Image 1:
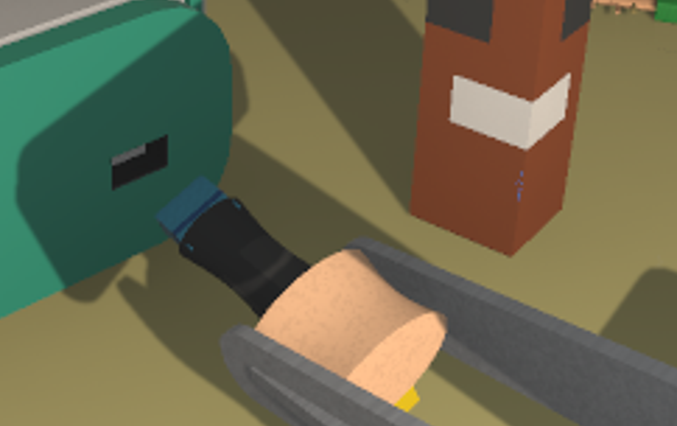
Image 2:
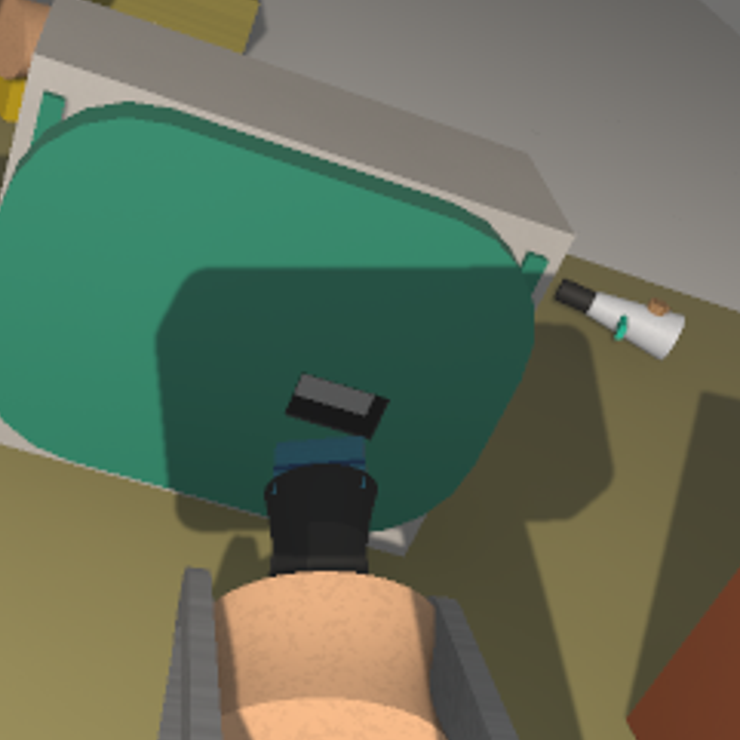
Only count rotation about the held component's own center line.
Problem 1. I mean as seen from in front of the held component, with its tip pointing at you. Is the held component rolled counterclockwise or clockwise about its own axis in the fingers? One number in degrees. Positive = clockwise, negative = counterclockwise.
17

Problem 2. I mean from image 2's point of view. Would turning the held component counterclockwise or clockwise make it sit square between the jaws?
clockwise

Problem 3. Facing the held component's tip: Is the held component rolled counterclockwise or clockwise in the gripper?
clockwise

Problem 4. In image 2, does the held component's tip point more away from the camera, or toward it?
away

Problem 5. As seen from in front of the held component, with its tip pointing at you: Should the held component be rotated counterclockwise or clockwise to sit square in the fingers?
counterclockwise
